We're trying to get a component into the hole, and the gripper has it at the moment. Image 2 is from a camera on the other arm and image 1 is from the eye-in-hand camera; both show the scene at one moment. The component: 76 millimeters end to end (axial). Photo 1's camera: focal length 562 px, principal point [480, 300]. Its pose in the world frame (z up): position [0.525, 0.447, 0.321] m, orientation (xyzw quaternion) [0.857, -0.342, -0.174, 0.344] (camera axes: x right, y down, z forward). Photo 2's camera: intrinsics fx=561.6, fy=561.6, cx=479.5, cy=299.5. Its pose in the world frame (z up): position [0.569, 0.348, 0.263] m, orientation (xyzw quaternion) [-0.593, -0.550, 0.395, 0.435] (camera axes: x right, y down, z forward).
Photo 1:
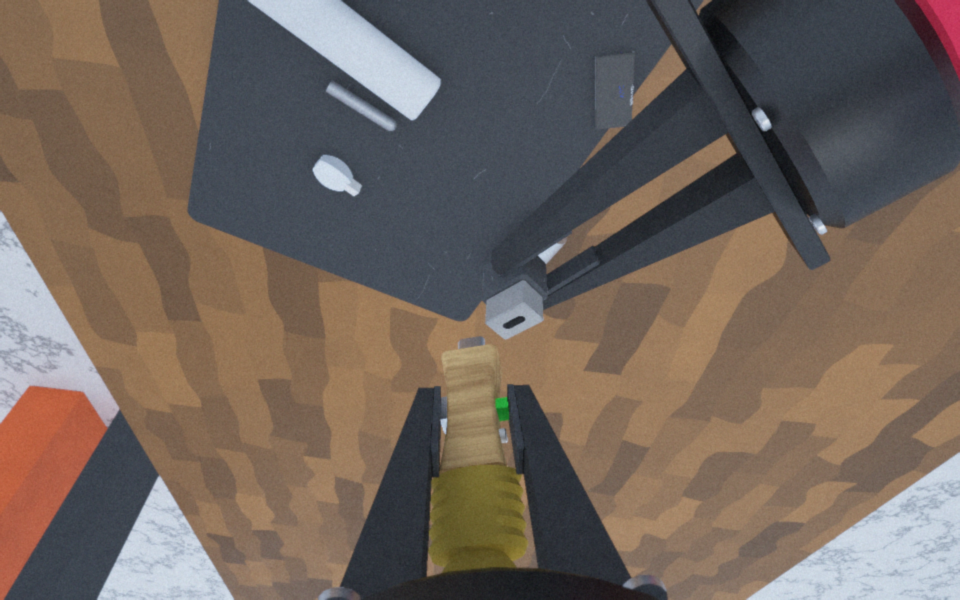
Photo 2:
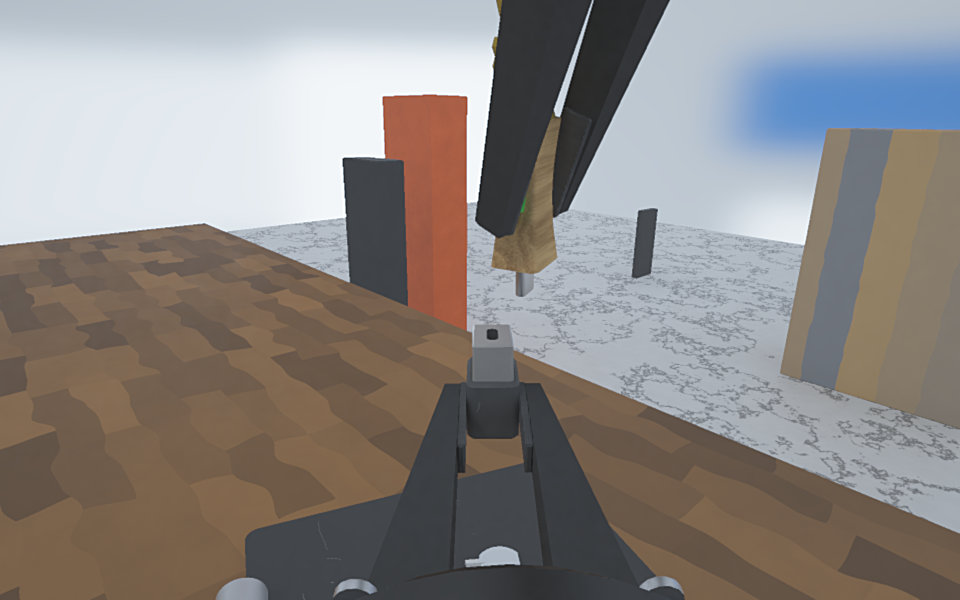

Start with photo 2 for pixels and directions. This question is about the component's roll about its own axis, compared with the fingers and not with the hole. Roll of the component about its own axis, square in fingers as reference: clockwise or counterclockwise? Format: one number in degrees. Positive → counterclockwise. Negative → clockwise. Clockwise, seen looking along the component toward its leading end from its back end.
11

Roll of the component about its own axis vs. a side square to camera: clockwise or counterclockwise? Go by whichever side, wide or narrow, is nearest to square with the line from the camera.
clockwise

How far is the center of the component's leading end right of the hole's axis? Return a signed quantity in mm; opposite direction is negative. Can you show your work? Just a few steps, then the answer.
Leading end at [524, 291], hole at [492, 334]
Gap along the axis ≈ 8.1 mm
Pushed straight in, it lands at [524, 322]
Its miss has a component of 31.7 px right
Scale that way ≈ 4.05 px/mm
Offset = 31.7 / 4.05 = 7.8 mm
=> 7.8

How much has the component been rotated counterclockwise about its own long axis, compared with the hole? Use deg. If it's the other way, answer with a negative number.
-29

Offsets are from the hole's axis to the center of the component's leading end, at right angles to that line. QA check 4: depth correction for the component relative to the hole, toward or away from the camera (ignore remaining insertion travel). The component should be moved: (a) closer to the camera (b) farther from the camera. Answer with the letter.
a

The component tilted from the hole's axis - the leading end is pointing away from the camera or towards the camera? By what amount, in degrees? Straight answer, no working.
5 degrees away
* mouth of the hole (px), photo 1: [514, 322]
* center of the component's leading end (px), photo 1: [471, 340]
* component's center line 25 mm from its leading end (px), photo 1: [474, 417]
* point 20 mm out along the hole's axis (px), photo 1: [513, 380]
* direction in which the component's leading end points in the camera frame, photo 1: [-0.03, -0.69, 0.73]
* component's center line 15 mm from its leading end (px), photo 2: [524, 233]
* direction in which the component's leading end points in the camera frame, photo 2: [0.03, 0.92, 0.39]
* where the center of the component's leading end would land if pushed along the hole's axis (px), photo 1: [473, 318]

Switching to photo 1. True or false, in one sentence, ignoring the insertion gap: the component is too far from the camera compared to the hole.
False, it is not too far from the camera.

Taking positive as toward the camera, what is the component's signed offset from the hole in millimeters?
+0.9 mm
